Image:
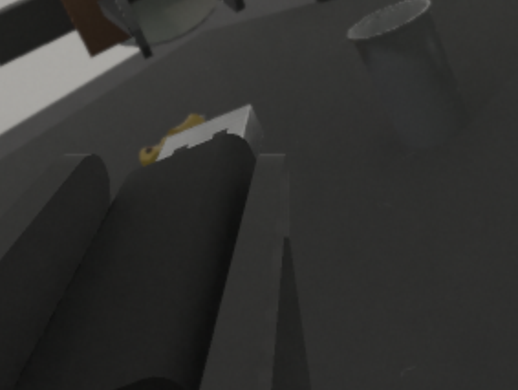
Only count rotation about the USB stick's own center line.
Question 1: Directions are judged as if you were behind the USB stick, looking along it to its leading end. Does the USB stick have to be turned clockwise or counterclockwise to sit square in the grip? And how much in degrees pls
clockwise, 23°
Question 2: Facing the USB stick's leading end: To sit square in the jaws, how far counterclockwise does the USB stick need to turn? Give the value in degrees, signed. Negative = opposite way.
23
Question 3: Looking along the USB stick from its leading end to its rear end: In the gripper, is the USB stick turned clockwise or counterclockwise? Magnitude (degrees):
clockwise, 23°
